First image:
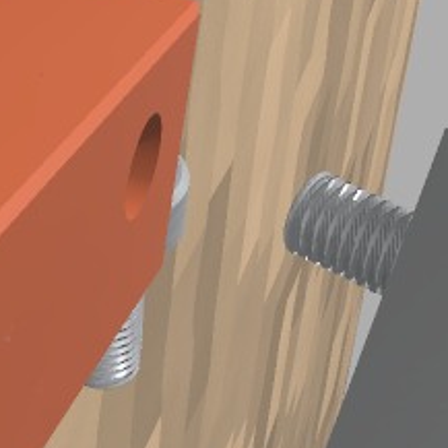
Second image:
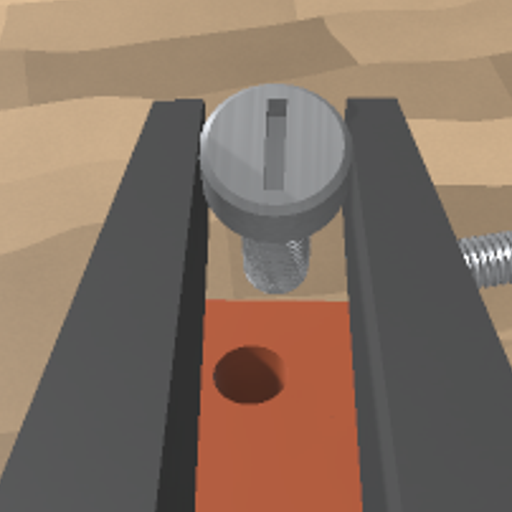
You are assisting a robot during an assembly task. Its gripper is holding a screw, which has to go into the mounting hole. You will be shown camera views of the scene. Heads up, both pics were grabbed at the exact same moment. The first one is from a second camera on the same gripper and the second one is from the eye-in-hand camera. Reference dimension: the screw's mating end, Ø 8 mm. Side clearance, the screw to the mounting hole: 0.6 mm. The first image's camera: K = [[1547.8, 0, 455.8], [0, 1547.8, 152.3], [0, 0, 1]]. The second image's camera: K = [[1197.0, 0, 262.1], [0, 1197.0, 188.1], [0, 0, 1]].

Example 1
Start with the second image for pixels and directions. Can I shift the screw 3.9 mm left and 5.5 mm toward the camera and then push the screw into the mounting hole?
No. Tilt the screw's back end 20° away from the camera, pivoting on its leading end. Then make that move, and push it straight in.
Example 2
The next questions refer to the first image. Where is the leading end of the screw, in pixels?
(306, 210)
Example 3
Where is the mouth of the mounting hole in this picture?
(143, 166)
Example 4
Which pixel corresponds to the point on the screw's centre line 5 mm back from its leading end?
(355, 233)
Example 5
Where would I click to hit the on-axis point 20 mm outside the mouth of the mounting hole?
(375, 223)
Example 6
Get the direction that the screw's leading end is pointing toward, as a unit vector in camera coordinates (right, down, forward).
[-0.87, -0.39, 0.32]
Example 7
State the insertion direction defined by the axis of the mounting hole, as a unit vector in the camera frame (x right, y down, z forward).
[-0.97, -0.24, 0.03]
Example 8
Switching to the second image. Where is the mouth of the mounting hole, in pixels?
(250, 374)
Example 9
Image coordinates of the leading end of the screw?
(276, 265)
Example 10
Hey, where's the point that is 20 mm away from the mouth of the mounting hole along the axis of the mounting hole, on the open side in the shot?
(242, 261)
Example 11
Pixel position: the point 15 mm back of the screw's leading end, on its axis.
(275, 208)
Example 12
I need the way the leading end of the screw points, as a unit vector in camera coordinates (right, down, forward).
[0.01, 0.47, 0.88]
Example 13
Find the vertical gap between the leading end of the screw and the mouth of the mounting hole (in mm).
13.4 mm
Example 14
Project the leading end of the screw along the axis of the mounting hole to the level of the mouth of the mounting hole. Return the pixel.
(279, 339)
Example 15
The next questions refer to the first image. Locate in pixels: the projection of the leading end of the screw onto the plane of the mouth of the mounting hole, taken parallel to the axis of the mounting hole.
(159, 174)
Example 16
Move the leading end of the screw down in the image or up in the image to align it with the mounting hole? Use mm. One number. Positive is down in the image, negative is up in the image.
-0.4
